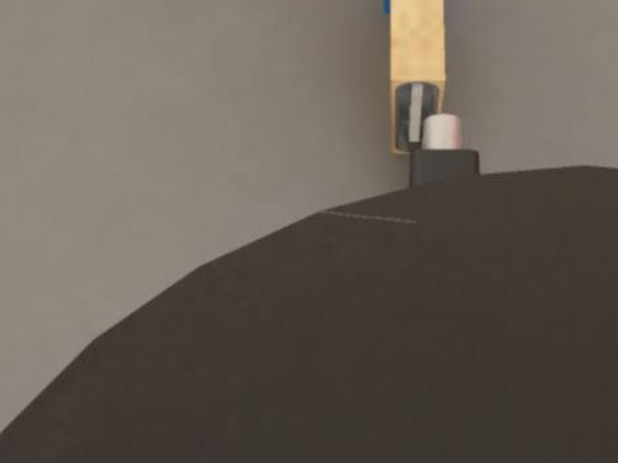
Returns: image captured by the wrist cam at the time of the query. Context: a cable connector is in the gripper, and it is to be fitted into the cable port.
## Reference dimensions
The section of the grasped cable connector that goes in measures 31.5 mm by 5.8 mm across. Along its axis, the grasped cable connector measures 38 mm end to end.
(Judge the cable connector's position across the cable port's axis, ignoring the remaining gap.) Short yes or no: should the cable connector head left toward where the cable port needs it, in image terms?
Yes
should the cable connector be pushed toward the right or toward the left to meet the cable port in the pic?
toward the left
